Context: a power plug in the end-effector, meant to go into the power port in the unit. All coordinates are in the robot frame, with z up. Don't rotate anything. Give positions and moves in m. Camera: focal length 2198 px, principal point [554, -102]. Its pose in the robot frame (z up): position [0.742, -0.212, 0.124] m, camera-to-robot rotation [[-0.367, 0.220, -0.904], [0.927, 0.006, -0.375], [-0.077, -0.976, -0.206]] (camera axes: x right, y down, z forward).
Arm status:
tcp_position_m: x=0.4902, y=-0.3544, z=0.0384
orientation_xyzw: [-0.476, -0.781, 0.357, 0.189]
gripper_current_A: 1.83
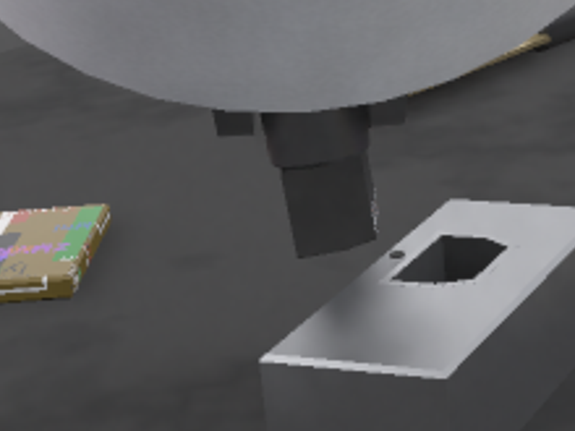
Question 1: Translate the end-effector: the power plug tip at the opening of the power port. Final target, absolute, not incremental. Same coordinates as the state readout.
x=0.4900, y=-0.3376, z=0.0357
